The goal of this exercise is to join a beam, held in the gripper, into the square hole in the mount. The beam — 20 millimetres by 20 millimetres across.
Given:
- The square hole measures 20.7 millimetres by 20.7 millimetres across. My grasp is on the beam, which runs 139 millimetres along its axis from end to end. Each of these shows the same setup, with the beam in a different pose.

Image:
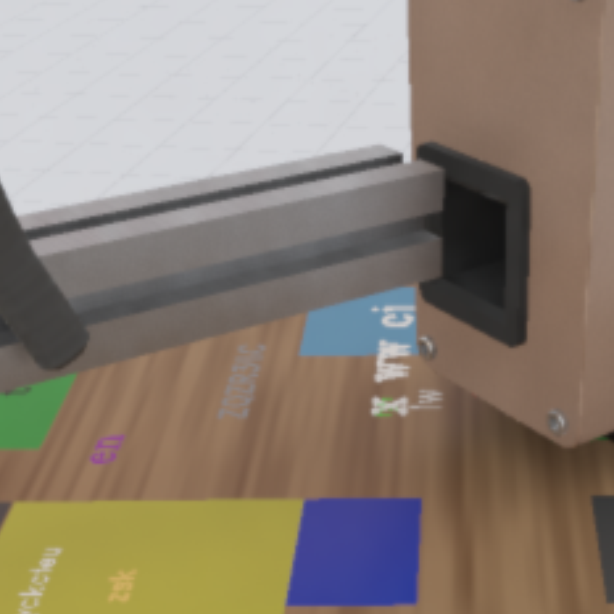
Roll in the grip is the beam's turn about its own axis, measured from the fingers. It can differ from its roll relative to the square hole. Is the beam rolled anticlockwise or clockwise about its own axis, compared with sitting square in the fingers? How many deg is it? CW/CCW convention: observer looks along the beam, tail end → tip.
0.0°

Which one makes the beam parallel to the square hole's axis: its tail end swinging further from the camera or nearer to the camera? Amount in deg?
further, 2.4°

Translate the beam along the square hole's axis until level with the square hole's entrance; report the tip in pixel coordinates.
(449, 198)

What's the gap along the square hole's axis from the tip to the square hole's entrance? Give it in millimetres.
9 mm

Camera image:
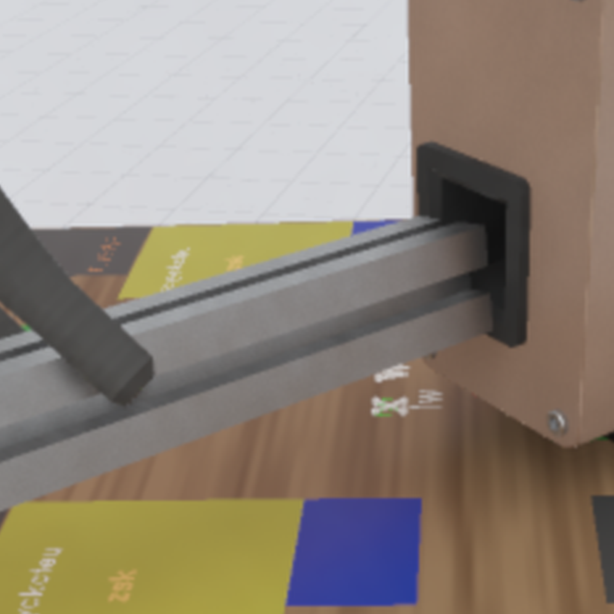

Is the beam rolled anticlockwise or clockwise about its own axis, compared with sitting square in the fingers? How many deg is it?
clockwise, 30.1°

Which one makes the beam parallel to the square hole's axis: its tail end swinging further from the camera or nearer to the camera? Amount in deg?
further, 4.7°

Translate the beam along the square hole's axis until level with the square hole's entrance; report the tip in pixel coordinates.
(466, 269)

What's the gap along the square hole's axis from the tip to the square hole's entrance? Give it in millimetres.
3 mm

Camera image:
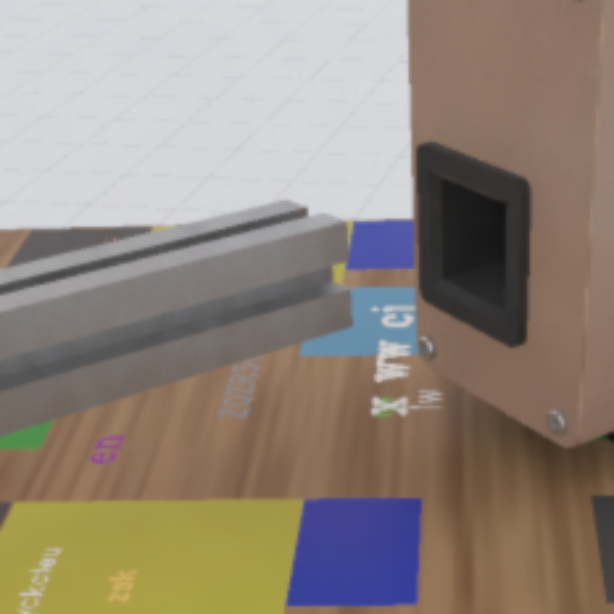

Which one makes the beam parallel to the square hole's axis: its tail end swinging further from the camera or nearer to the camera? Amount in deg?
further, 3.5°

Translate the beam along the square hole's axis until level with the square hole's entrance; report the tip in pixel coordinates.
(431, 228)

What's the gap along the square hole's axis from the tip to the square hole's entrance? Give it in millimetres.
27 mm
